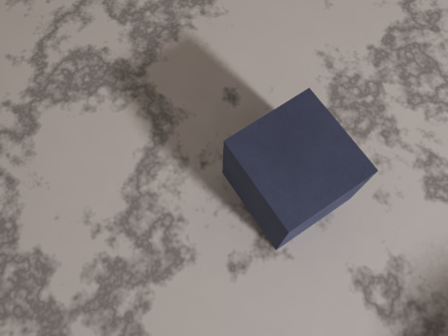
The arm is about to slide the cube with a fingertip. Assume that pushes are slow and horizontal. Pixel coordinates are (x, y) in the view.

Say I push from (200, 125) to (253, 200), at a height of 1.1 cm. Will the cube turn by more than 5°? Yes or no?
Yes
